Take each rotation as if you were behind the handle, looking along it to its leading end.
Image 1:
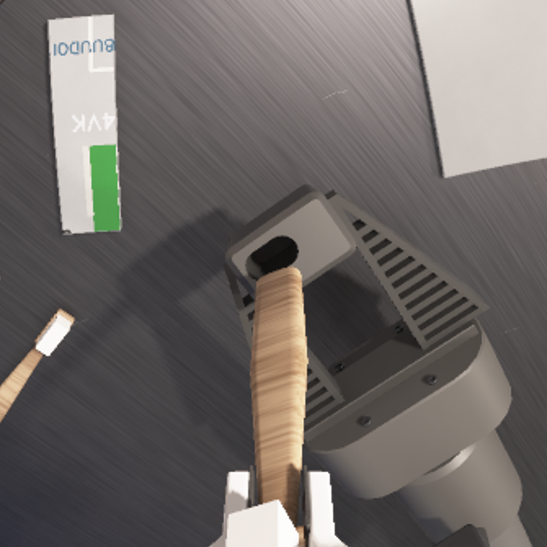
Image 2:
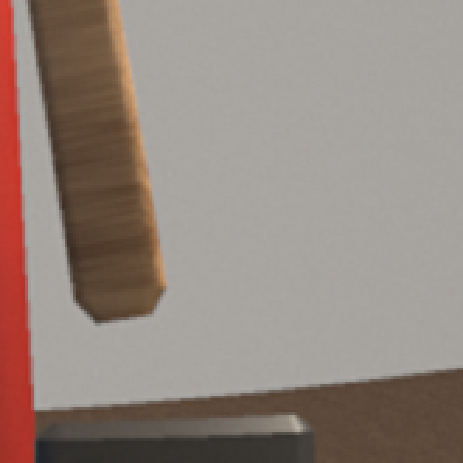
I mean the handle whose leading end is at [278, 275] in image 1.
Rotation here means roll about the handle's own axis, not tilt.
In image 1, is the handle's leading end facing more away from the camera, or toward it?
Away
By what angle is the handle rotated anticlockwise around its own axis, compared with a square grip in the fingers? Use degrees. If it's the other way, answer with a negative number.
+23
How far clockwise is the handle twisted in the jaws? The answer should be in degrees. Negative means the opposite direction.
-23
